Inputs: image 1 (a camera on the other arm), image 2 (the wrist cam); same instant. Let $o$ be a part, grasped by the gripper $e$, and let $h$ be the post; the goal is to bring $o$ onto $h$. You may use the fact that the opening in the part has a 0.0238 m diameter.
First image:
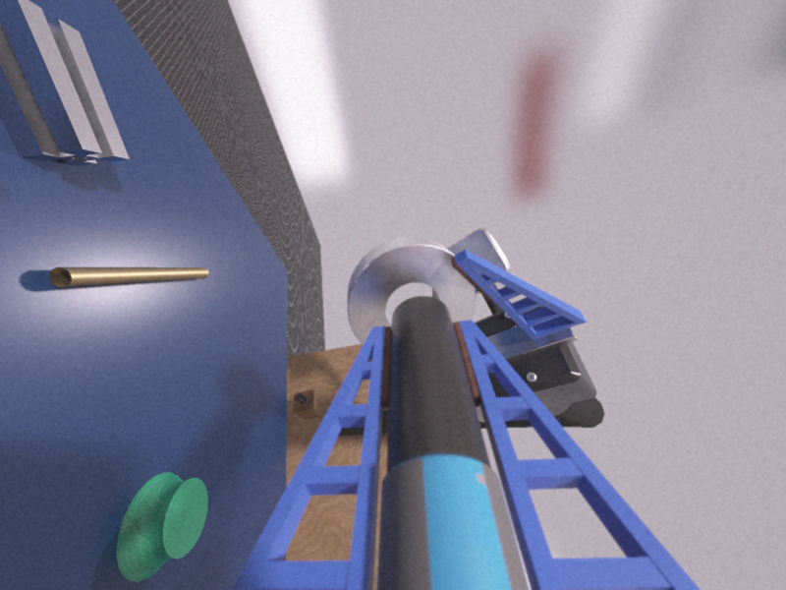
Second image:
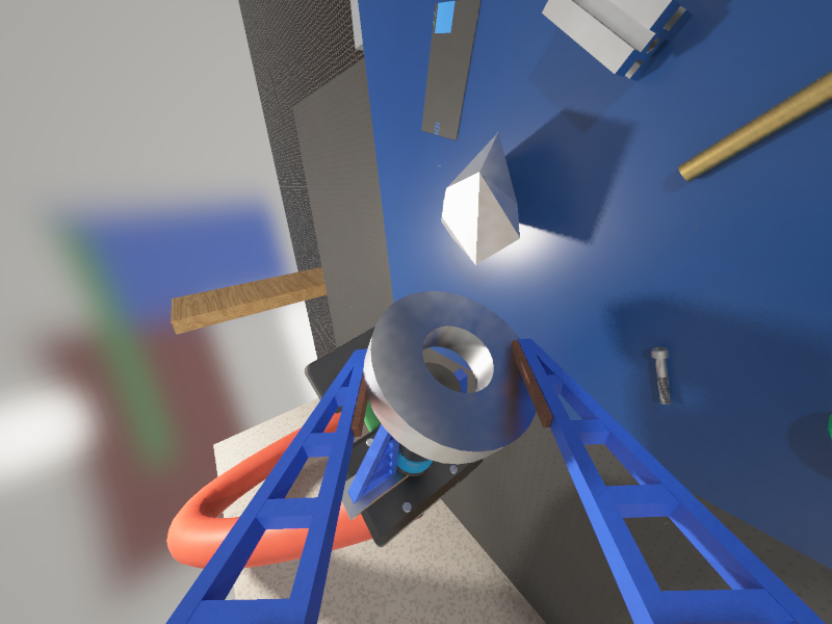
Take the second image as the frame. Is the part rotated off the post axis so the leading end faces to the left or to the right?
Left
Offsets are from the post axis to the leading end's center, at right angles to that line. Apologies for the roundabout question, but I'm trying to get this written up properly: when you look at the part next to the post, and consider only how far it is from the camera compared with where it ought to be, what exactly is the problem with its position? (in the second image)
It's too far from the camera
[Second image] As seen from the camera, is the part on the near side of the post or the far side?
far
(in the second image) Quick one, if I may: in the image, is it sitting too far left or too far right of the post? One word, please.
right
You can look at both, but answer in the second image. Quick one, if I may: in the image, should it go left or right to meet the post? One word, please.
left
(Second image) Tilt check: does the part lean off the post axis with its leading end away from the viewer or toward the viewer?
Toward
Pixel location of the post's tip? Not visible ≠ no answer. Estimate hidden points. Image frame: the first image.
[421, 320]
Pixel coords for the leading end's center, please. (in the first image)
[413, 308]
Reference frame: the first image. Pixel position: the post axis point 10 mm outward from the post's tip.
[419, 306]
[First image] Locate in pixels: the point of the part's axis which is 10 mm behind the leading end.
[408, 298]
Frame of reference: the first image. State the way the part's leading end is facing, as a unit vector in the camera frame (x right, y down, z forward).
[0.15, 0.42, -0.89]
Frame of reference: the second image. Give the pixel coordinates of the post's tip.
[430, 389]
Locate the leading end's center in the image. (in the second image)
[443, 376]
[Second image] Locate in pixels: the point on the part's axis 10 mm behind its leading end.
[455, 361]
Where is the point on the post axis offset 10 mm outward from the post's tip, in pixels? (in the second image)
[434, 377]
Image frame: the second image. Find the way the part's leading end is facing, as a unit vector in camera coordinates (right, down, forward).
[-0.29, 0.62, 0.73]
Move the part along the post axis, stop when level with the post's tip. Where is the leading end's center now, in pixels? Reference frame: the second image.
[439, 389]
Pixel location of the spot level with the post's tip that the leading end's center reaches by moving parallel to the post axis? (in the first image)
[414, 324]
